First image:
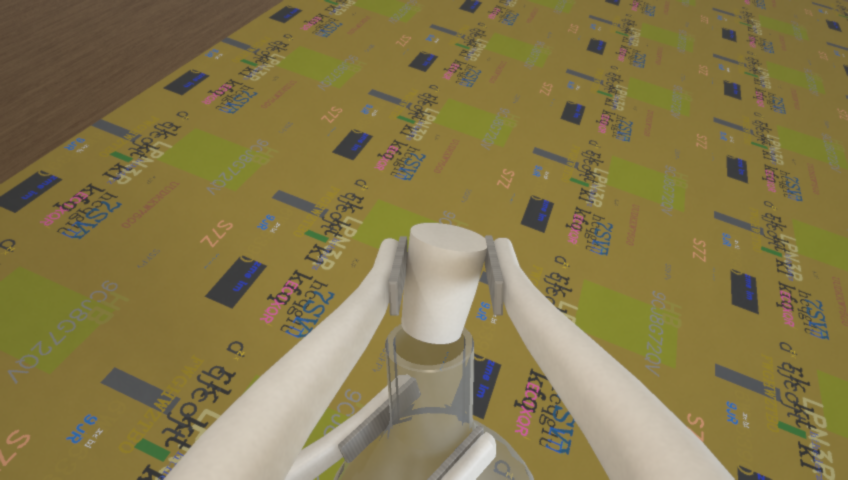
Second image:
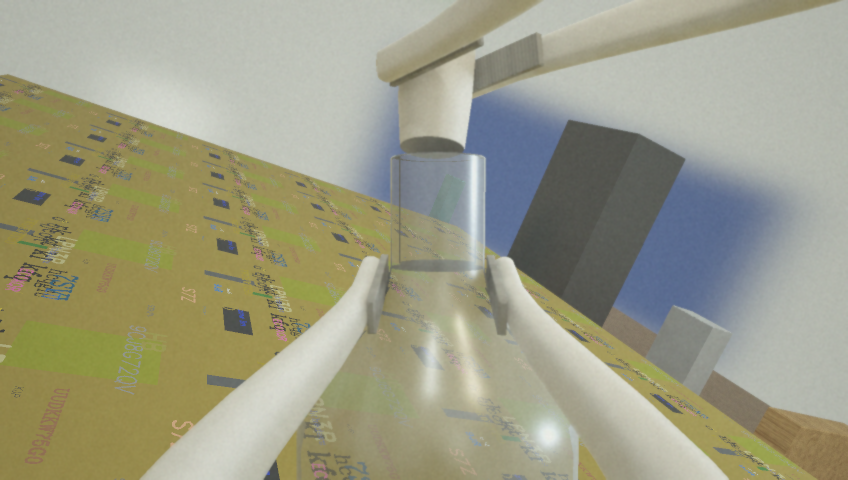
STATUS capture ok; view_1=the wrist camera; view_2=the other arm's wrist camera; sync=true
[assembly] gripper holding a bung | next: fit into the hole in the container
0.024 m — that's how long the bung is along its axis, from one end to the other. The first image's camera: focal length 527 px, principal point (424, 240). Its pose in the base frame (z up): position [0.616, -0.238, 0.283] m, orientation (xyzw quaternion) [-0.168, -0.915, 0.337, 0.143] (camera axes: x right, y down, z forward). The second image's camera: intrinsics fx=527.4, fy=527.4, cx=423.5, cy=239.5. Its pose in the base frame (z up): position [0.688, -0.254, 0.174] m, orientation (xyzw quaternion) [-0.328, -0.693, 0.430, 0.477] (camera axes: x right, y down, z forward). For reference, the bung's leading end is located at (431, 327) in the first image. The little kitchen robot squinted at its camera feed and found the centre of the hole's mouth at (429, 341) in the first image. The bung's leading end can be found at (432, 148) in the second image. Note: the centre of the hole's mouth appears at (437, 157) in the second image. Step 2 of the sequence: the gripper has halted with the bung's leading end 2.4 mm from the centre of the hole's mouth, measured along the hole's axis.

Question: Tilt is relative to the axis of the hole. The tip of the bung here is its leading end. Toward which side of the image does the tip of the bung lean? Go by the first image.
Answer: Left
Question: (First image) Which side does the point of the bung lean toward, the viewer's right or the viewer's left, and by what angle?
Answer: The viewer's left, 11.3°
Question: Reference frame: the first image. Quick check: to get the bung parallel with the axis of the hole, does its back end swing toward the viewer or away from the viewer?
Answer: toward
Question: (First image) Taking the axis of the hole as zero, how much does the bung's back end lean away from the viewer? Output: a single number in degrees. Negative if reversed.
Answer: 7.1
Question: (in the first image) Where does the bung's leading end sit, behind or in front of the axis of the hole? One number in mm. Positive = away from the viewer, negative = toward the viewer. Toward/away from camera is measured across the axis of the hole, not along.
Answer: 2.4
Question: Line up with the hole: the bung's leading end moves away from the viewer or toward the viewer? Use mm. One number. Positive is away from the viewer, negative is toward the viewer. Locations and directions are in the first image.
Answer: -2.4
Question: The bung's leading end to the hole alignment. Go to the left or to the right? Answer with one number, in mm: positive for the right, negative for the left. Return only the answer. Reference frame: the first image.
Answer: -0.6
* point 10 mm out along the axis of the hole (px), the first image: (428, 307)
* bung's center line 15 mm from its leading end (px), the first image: (442, 272)
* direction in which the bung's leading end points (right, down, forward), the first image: [-0.17, 0.93, 0.33]
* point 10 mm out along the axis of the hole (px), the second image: (438, 113)
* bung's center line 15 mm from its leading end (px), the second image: (435, 88)
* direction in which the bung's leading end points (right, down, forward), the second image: [-0.05, 0.98, -0.18]
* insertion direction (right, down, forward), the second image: [0.00, 1.00, 0.05]
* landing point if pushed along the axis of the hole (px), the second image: (432, 158)
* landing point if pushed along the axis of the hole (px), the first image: (431, 335)
